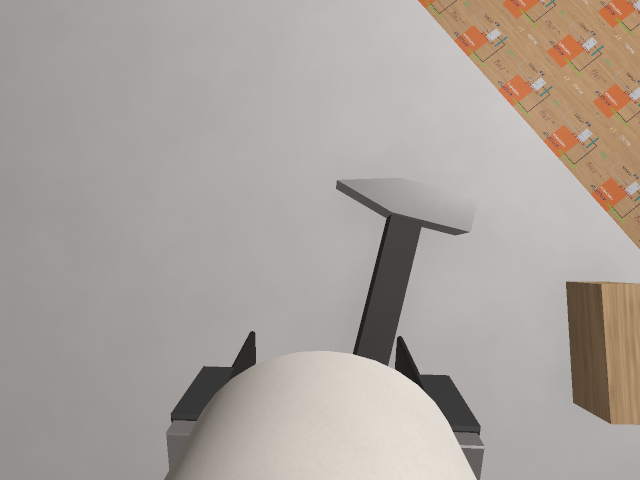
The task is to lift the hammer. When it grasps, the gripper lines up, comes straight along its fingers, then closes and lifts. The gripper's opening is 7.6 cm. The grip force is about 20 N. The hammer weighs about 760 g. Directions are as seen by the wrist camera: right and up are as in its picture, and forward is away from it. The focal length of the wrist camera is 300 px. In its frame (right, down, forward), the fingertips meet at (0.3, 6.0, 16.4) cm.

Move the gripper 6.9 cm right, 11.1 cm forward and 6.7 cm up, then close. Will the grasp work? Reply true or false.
false

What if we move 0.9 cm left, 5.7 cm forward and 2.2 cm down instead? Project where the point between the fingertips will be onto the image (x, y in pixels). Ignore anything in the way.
(311, 351)

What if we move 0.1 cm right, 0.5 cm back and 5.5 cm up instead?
(327, 250)
